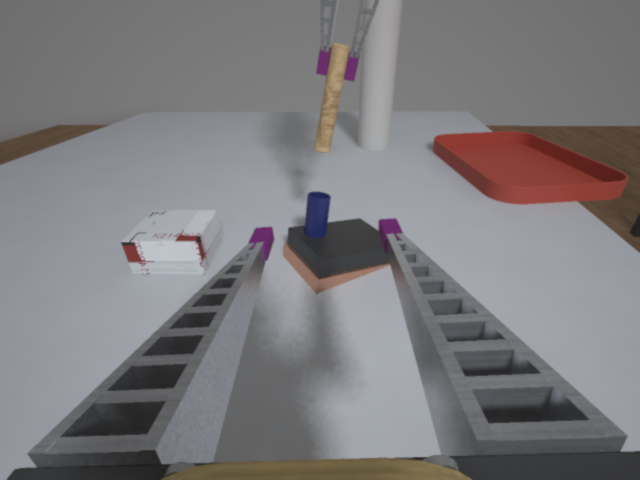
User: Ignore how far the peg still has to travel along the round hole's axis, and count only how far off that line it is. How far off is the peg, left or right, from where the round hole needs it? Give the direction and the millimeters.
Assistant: 2.3 mm left
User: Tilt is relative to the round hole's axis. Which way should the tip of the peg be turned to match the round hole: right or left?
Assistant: Right
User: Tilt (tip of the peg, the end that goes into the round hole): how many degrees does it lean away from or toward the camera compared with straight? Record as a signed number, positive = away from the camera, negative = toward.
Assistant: 5°
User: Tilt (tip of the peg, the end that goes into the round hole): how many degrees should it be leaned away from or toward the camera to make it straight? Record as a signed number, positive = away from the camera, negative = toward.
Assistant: -5°
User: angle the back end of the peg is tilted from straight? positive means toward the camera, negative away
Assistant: +5°
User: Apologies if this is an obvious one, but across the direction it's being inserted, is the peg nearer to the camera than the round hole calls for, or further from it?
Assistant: further
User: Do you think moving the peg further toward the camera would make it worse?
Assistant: No
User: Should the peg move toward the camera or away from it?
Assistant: toward
